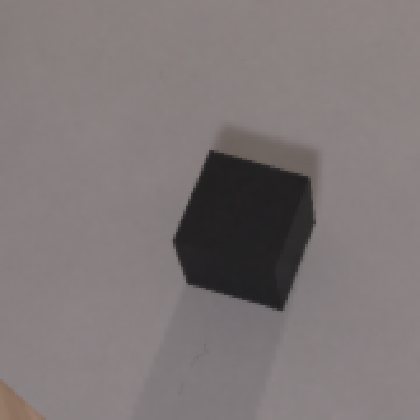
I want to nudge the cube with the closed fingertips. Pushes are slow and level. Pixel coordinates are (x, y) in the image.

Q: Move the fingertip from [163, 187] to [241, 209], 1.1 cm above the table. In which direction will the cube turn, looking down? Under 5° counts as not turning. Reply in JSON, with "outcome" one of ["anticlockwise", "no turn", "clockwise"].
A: {"outcome": "clockwise"}
